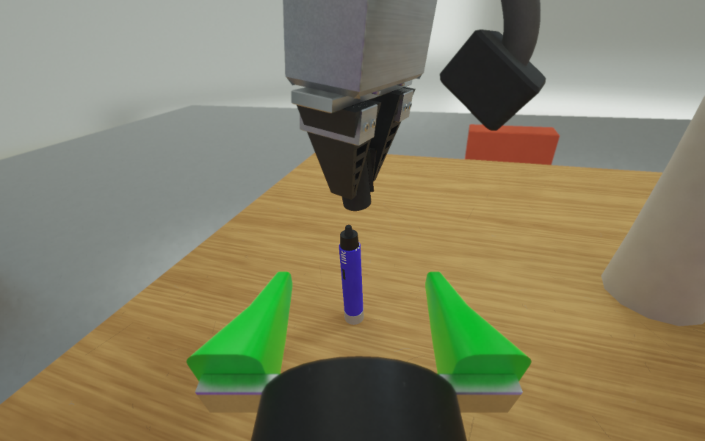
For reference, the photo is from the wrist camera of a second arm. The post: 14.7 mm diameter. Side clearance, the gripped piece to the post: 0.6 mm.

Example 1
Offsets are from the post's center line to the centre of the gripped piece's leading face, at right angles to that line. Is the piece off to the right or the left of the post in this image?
The right

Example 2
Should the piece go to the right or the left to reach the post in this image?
The left

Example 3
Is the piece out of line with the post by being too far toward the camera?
Yes

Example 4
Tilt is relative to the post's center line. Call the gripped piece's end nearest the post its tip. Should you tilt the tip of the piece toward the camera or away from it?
toward

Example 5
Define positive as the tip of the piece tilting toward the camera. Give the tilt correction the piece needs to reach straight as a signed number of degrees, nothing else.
5.6

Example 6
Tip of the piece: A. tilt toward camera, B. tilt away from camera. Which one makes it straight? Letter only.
A

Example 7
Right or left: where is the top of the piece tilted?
left

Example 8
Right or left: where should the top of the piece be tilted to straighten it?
right

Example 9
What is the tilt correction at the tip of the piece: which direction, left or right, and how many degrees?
Left, 4.7°
